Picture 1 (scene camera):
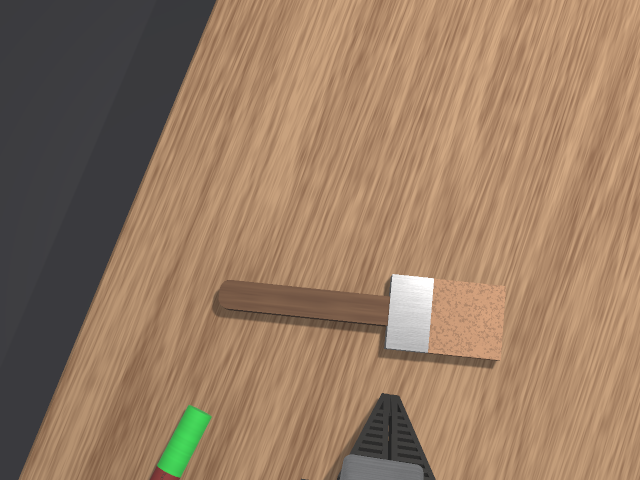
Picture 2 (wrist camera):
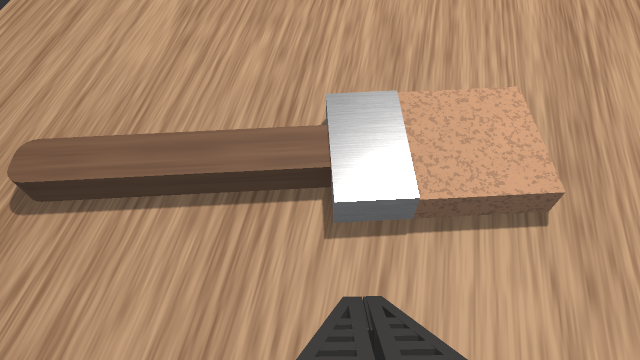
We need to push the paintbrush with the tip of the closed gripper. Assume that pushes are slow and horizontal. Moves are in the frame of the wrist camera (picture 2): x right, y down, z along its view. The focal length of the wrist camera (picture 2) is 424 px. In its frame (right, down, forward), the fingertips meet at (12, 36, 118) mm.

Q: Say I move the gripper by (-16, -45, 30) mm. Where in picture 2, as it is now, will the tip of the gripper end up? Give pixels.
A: (308, 156)

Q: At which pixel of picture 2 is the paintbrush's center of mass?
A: (330, 155)

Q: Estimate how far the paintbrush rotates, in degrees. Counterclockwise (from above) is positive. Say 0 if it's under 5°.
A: -9

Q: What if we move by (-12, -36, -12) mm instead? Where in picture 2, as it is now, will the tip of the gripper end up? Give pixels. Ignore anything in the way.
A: (319, 182)

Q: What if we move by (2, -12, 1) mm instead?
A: (368, 266)
